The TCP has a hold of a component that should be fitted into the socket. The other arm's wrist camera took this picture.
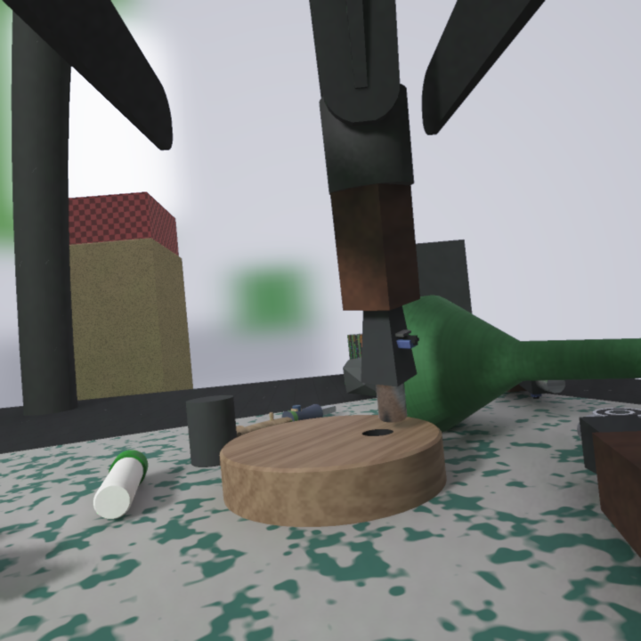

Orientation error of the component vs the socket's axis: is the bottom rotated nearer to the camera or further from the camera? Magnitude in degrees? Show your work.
If it were straight, the component would be seen about 79° from end-on
It's seen about 68° from end-on
Its rear end leans 79 - 68 = 11° nearer to the camera, so its bottom points further from the camera
=> further, 11°
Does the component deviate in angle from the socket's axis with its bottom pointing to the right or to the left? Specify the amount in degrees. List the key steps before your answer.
Bottom at (393, 417)
50 mm back along its center line: (377, 250)
If it were straight, that would be at (376, 252)
The difference has a component of 0.1 px to the right
At about 3.44 px/mm, that's 0.1 / 3.44 = 0.0 mm
Its rear end leans asin(0.0 / 50) = 0° that way
=> 0°
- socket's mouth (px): (377, 432)
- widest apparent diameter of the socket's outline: 32 px
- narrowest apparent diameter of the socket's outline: 7 px
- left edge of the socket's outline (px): (361, 433)
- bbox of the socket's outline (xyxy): [361, 428, 393, 436]
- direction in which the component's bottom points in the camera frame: [0.12, 0.98, 0.16]
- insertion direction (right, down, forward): [0.10, 0.99, -0.03]
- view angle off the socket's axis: 78°
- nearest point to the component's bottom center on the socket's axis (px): (376, 420)
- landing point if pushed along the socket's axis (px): (394, 429)
